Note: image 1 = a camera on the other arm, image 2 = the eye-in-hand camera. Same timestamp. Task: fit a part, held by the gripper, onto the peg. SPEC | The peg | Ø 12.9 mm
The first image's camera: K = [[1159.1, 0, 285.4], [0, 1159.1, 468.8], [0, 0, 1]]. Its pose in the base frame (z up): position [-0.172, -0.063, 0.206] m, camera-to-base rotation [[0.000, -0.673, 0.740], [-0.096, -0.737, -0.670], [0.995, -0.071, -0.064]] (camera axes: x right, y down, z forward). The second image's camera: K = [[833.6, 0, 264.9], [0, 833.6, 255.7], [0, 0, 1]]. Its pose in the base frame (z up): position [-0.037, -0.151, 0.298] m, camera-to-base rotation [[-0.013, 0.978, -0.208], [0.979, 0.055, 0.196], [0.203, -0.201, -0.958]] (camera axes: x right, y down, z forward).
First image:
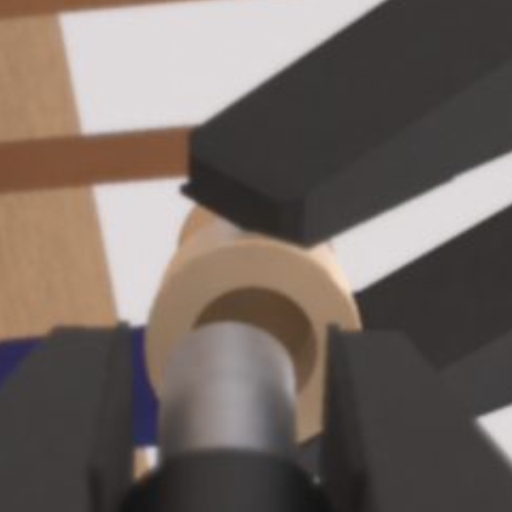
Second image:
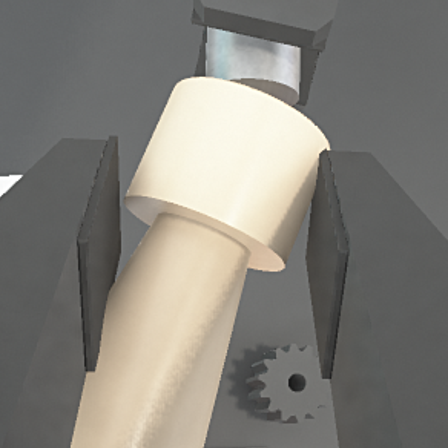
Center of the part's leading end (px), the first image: (253, 350)
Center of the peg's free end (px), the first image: (228, 377)
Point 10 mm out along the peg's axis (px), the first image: (228, 319)
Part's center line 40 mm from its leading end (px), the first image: (254, 268)
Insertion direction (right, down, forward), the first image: [0.03, 0.66, -0.75]
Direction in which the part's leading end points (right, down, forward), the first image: [0.02, 0.37, -0.93]
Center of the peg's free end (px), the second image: (251, 96)
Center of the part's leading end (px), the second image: (252, 122)
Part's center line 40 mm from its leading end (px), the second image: (130, 408)
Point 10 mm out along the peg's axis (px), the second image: (249, 167)
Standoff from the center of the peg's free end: 4.5 mm
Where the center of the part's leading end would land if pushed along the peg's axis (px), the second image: (253, 89)
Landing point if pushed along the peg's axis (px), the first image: (253, 376)
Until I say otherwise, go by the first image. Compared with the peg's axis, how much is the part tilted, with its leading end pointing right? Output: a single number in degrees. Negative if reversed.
-1
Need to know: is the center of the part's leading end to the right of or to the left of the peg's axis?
Right
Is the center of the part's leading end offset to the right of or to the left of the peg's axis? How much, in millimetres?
Right, 2.5 mm
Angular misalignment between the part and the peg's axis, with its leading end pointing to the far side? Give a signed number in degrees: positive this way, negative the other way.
-20
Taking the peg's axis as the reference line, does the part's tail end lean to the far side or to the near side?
Far side
